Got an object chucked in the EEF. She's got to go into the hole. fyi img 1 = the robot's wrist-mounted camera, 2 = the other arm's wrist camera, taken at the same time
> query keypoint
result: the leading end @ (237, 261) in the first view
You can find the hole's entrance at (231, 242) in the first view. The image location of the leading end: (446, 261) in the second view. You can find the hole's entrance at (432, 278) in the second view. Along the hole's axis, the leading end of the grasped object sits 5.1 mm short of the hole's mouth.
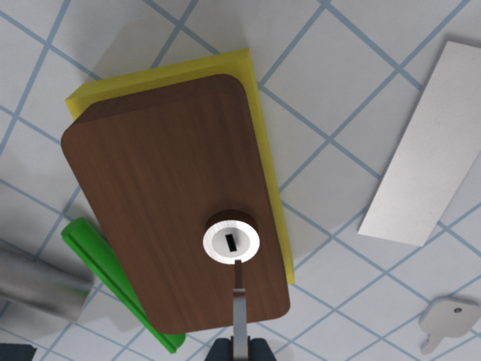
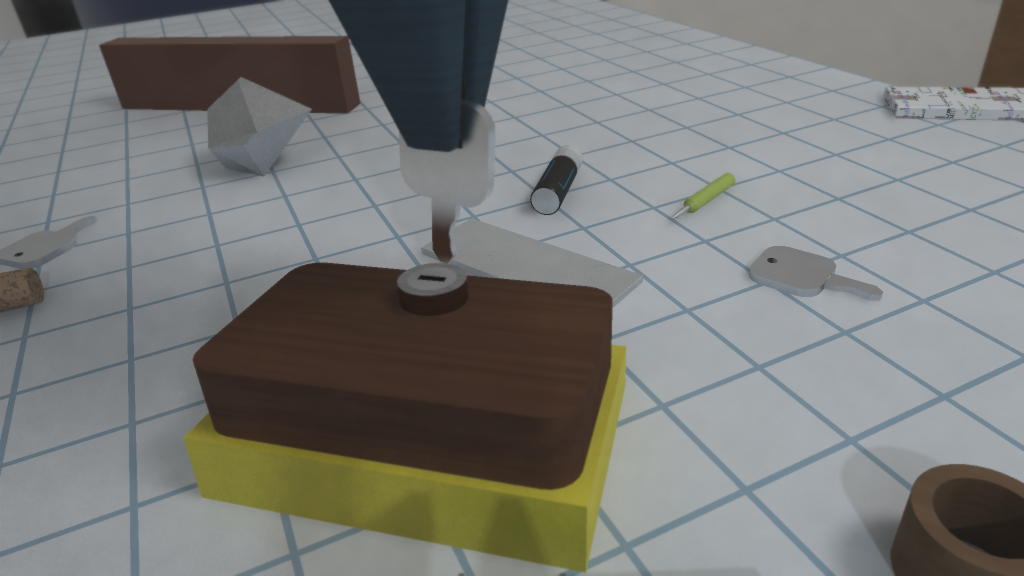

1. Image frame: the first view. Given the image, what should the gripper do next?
Tilt the object's back end 5° towards the camera, pivoting on its leading end. Turn it 13° counterclockwise, as seen from its back end. Shift the object 2.4 mm left and 3.8 mm towards the camera. Then slide it straight in.
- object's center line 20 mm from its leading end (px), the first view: (239, 312)
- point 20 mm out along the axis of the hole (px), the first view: (230, 285)
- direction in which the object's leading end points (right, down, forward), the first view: [-0.02, -0.59, 0.81]
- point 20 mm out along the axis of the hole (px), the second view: (424, 212)
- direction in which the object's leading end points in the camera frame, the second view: [-0.04, 0.86, 0.50]
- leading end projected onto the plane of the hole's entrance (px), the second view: (448, 277)
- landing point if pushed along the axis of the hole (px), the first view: (237, 251)
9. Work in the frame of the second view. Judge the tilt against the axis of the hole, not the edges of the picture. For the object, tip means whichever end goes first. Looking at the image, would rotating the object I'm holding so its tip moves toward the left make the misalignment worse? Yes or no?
Yes
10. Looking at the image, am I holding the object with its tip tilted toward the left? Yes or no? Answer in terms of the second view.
Yes
